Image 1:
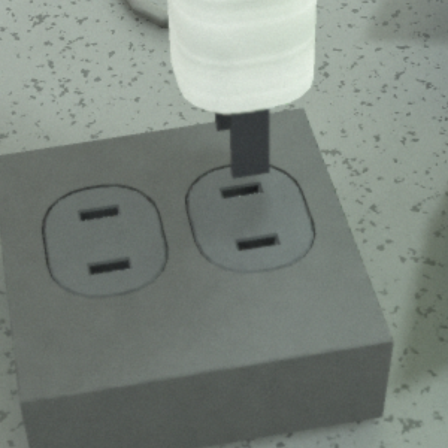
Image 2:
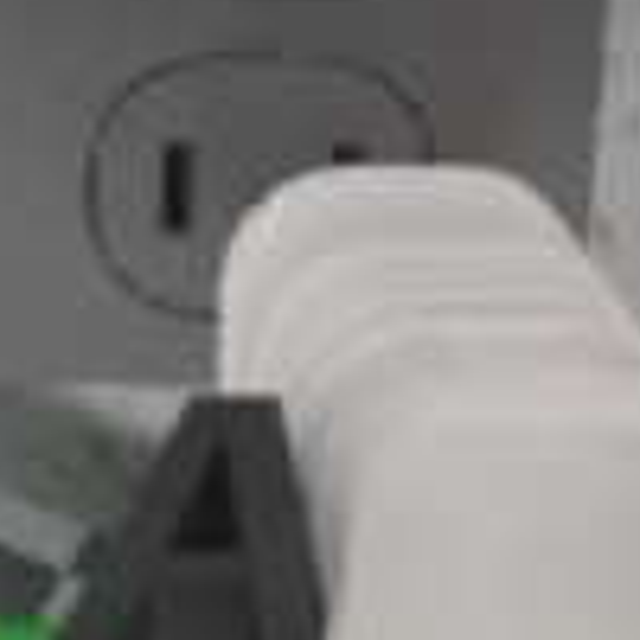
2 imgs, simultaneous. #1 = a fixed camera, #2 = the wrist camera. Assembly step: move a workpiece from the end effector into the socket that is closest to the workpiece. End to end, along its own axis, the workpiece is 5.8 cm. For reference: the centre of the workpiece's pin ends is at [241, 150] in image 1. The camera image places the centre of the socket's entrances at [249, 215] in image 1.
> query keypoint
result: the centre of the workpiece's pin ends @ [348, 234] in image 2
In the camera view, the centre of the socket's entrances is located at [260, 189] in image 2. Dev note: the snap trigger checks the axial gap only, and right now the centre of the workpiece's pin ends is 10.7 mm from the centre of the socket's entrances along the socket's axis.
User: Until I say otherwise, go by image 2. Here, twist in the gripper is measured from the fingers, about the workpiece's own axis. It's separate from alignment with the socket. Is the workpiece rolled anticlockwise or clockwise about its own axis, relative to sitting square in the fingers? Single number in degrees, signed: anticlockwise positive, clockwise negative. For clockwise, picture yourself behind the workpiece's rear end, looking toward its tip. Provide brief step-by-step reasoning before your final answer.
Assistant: Across its tip, its midline runs from [251, 234] to [445, 234]
Square in the fingers, that would run from [251, 234] to [446, 234]
So it's rolled about 0°
=> 0

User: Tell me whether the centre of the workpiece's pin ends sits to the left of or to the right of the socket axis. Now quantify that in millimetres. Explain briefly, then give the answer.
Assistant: Tip at [348, 234], socket at [260, 189]
Gap along the axis ≈ 10.7 mm
Pushed straight in, it lands at [333, 189]
Its miss has a component of 70.5 px to the right
Scale that way ≈ 13.18 px/mm
Offset = 70.5 / 13.18 = 5.3 mm
=> right, 5.3 mm

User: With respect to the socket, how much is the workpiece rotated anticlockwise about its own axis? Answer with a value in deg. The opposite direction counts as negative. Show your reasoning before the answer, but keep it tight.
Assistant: Across its tip, its midline runs from [251, 234] to [445, 234]
Matched to the socket, that would run from [251, 234] to [445, 234]
So it's rolled about 0°
=> 0

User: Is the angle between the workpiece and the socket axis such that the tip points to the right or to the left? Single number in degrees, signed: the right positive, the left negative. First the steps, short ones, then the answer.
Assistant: Tip at [348, 234]
50 mm back along its center line: [496, 517]
If it were straight, that would be at [445, 515]
The difference has a component of 48.6 px to the right
At about 18.01 px/mm, that's 48.6 / 18.01 = 2.7 mm
Its rear end leans asin(2.7 / 50) = 3° that way, so its tip points to the left
=> -3

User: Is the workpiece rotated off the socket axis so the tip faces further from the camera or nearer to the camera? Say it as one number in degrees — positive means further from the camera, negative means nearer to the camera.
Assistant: -1

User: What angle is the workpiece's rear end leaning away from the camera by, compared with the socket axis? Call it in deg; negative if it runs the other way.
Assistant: 1
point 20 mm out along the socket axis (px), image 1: [250, 133]
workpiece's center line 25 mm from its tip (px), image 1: [240, 32]
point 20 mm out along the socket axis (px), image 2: [282, 276]
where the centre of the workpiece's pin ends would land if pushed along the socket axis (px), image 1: [241, 193]
